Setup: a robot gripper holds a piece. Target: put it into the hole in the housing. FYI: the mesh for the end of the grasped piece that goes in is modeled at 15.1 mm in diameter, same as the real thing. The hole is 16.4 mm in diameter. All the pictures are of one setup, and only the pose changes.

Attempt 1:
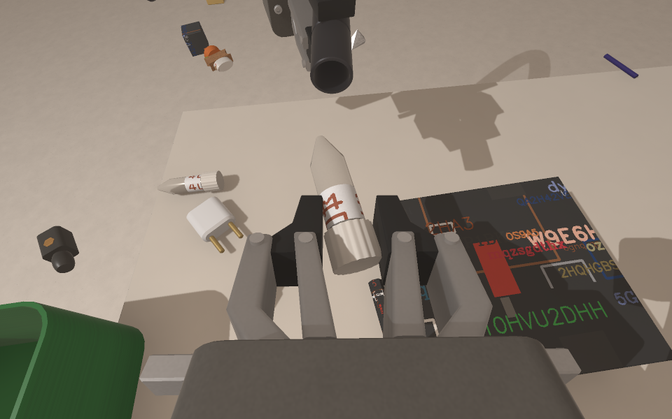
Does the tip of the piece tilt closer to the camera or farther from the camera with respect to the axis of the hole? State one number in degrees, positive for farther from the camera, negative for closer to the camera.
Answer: -1

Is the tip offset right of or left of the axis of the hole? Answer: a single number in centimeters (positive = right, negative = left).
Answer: -0.52

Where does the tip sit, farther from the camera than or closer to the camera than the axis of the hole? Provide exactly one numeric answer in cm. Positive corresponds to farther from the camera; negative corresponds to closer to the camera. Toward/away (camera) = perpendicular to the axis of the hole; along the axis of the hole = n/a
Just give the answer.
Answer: 1.19

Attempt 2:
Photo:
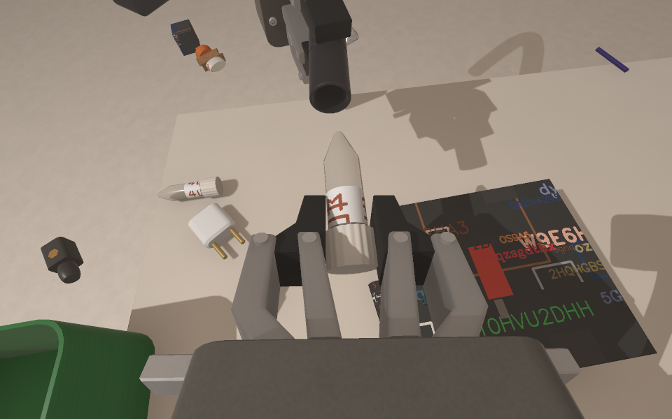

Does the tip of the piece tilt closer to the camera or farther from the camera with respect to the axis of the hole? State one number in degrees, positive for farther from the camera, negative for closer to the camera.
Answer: -3

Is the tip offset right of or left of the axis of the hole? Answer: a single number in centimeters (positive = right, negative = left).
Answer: 0.28

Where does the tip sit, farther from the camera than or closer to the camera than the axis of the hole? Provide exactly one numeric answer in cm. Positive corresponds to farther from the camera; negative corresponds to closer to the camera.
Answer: 0.17

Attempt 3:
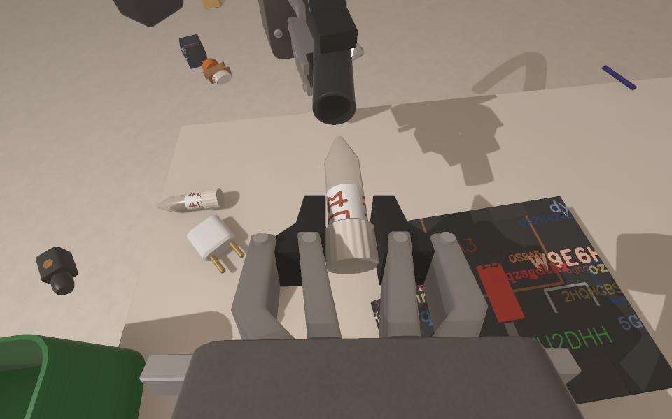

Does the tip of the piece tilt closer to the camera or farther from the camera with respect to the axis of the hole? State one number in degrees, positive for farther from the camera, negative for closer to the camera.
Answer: 1

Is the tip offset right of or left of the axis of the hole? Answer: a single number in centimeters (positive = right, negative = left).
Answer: 0.17

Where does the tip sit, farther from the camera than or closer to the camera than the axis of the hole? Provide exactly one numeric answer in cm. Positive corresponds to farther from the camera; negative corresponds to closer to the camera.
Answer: 0.74

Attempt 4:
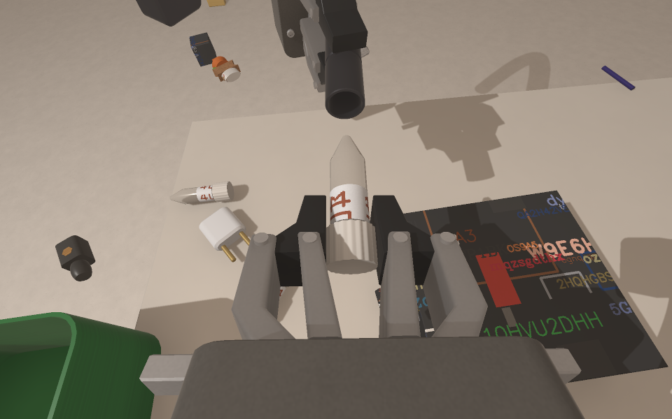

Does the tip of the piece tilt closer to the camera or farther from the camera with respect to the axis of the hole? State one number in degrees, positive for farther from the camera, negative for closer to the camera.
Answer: 0

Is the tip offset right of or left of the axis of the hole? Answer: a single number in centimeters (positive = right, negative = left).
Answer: 0.00

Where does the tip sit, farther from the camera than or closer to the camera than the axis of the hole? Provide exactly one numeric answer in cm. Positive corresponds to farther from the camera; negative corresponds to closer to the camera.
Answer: 0.00

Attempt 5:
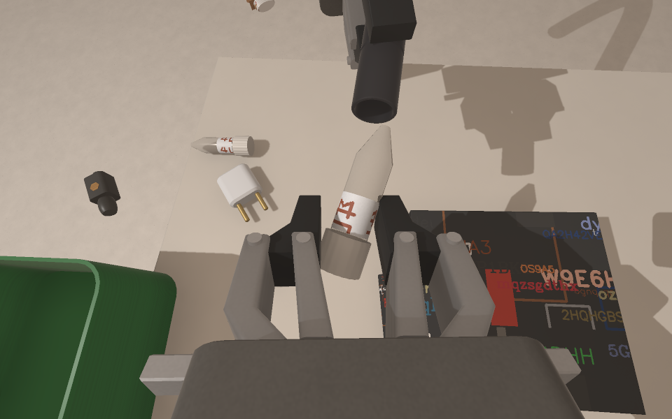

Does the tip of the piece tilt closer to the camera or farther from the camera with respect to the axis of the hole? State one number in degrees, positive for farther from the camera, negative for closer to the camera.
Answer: -13

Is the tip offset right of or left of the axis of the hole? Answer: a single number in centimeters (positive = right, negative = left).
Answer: 0.55

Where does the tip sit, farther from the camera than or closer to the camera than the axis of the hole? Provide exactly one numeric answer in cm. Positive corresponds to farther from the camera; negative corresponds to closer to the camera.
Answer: -0.60

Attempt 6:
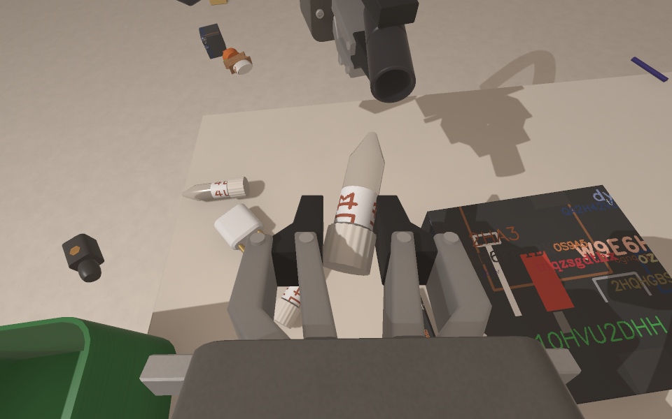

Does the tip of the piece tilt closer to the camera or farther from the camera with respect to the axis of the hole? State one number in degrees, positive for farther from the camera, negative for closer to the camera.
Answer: -4

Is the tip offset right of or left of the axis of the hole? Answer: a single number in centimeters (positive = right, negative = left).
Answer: -1.11

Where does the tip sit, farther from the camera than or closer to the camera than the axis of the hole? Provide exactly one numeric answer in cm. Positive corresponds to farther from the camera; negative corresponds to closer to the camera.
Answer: 0.85

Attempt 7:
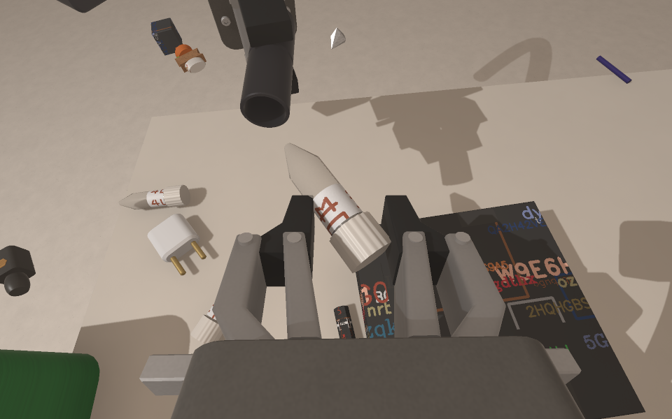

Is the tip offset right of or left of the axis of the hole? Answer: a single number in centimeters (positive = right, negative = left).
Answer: 1.04

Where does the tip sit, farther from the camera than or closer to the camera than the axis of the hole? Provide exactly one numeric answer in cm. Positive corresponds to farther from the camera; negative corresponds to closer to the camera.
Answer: 1.18

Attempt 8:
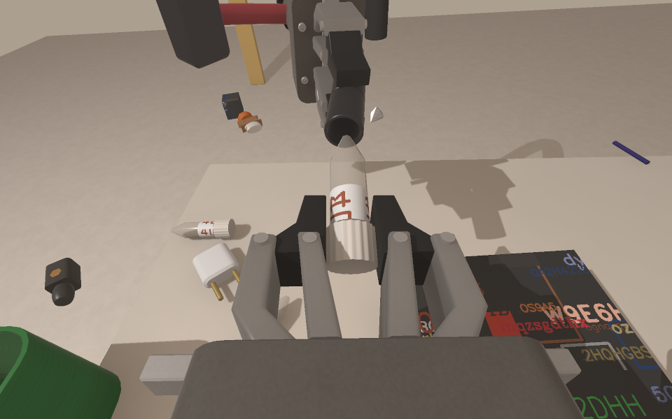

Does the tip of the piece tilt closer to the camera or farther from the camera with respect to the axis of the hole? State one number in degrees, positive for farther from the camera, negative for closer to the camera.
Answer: -13

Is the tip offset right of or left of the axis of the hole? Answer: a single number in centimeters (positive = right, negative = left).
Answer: 0.15

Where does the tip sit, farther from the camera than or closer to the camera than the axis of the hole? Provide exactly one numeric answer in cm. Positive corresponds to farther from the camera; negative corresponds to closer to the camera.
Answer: -0.48
